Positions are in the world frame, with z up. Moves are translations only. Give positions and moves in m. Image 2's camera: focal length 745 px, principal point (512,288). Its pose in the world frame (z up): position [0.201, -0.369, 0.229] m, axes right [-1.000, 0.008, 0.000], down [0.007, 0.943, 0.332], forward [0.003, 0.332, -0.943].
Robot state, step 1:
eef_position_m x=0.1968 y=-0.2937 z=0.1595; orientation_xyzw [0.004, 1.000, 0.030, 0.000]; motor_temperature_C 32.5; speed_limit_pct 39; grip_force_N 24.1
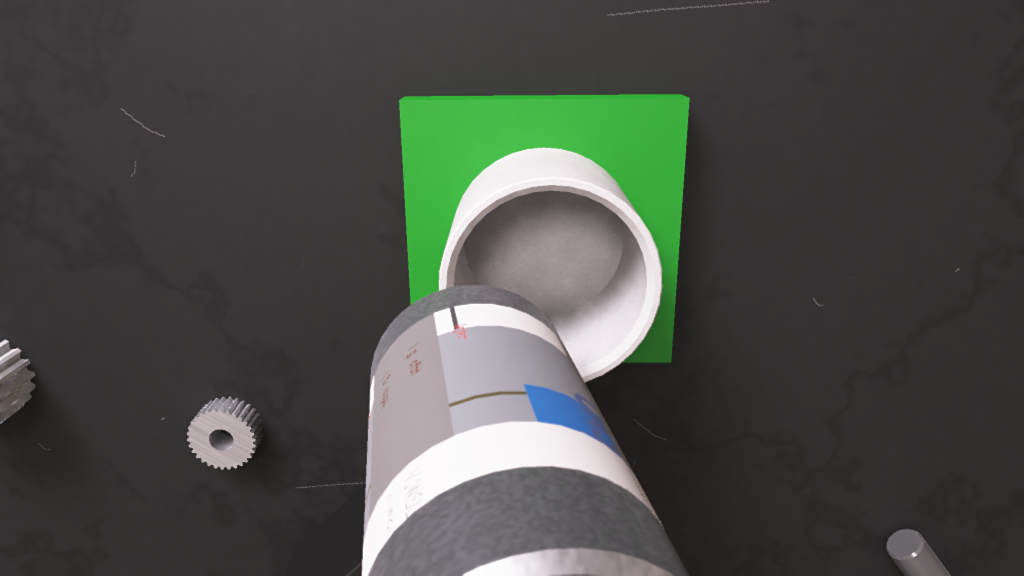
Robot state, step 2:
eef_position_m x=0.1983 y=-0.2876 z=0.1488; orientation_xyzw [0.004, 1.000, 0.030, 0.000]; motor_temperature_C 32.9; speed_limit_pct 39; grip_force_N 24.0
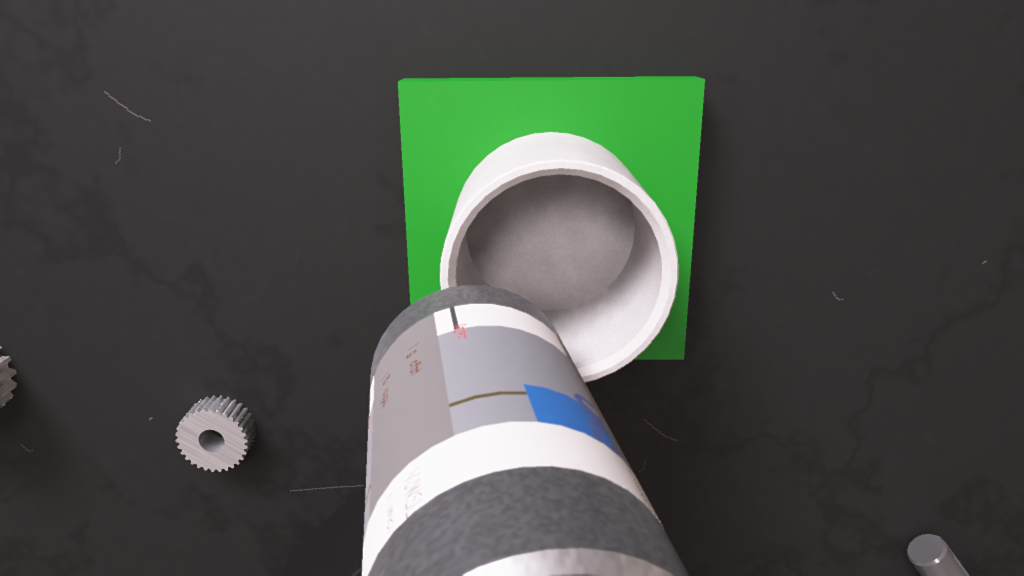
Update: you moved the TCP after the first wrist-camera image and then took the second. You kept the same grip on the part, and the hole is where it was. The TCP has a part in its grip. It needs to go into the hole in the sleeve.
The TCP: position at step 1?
x=0.1968 y=-0.2937 z=0.1595

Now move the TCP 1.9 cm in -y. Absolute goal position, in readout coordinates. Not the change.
x=0.1983 y=-0.3066 z=0.1488
